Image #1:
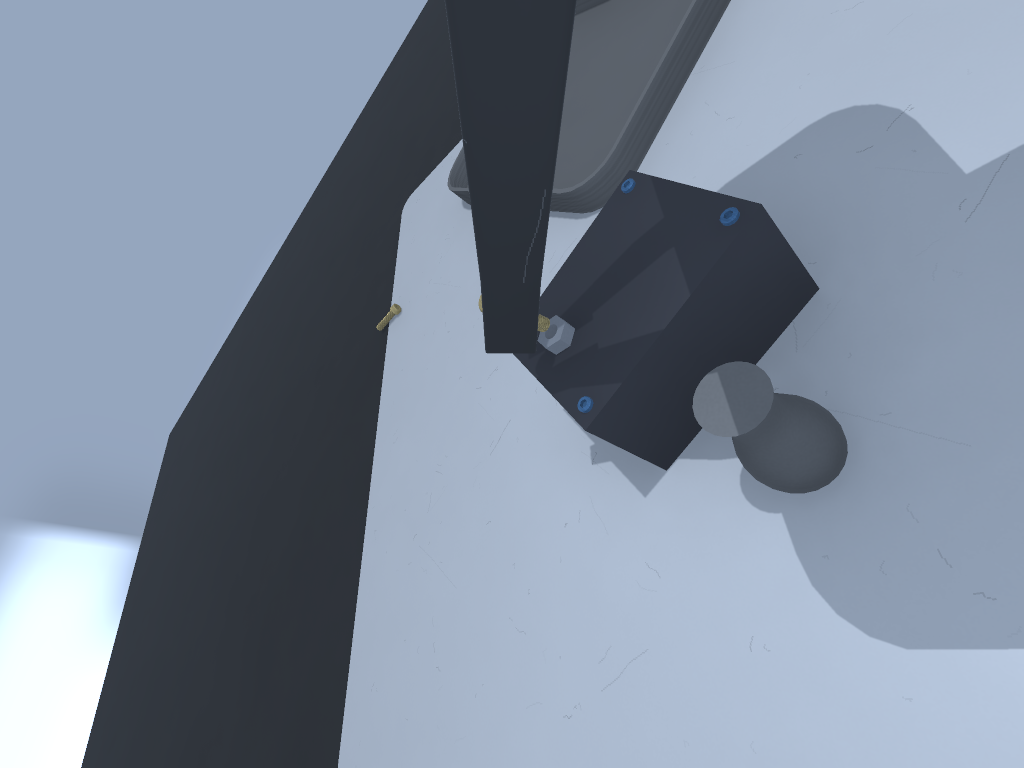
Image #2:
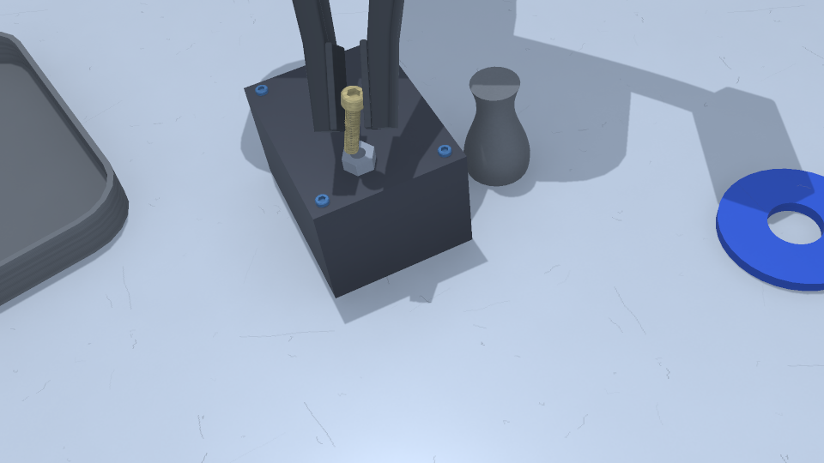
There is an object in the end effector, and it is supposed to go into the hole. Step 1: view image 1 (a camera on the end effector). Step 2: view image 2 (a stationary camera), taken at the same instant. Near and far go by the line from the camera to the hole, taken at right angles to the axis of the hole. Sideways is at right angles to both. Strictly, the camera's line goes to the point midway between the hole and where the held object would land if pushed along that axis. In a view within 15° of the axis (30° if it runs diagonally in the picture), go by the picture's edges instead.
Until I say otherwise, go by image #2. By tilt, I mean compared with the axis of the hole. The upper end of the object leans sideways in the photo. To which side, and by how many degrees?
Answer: Right, 10°
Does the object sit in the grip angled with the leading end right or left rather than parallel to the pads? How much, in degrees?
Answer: 15° left
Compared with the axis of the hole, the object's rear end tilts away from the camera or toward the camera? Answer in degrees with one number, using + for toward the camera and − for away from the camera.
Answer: +4
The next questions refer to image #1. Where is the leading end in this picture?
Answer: (544, 324)
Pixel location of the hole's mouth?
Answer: (551, 331)
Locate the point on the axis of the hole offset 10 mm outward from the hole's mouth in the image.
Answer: (529, 317)
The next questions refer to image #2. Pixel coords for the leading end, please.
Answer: (351, 149)
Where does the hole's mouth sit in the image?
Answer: (357, 153)
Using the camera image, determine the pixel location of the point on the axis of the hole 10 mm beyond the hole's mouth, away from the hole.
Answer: (353, 131)
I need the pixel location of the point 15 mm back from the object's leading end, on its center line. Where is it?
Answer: (352, 117)
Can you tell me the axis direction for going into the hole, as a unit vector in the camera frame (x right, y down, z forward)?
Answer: [0.10, 0.63, 0.77]
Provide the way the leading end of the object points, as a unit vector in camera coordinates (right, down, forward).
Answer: [-0.08, 0.61, 0.79]
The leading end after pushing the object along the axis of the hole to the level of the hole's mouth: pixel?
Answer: (352, 154)
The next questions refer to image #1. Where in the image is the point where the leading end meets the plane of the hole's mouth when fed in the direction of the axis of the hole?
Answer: (549, 328)
